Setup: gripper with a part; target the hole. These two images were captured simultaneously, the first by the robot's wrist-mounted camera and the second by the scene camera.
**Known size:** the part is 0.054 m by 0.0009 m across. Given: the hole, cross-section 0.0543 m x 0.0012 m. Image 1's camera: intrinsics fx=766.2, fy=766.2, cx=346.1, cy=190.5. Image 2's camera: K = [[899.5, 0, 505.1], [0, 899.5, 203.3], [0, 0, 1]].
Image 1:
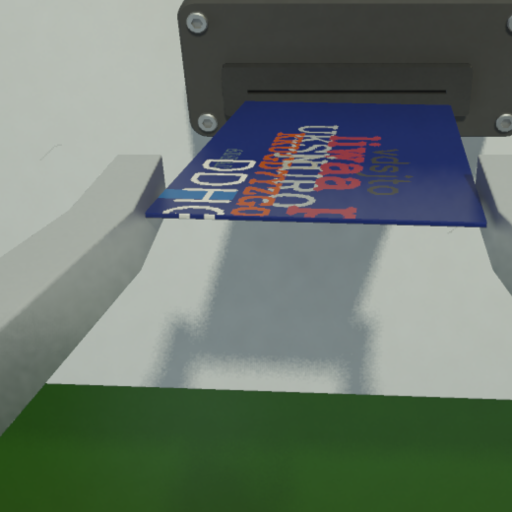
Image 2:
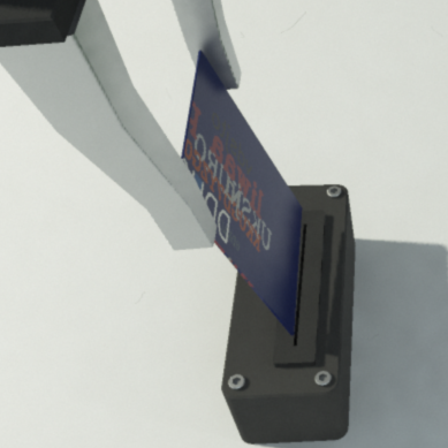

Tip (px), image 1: (347, 104)
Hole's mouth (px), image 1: (347, 92)
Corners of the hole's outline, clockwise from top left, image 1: (251, 90), (443, 90), (442, 94), (251, 94)
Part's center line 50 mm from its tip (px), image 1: (332, 157)
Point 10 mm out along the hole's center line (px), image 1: (347, 108)
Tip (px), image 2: (297, 269)
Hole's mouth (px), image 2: (300, 281)
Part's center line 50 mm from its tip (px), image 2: (240, 190)
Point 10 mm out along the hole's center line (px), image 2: (296, 266)
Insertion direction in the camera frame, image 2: [-0.05, 0.63, 0.77]
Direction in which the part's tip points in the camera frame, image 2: [0.17, 0.56, 0.81]
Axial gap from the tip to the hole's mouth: 8 mm
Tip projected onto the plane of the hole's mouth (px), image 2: (300, 281)
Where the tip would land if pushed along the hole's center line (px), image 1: (347, 91)
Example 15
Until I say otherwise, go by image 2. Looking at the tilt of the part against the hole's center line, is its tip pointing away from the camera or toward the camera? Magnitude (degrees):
0°
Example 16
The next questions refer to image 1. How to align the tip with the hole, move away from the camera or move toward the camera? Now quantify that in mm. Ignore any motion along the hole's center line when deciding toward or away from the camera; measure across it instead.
0 mm
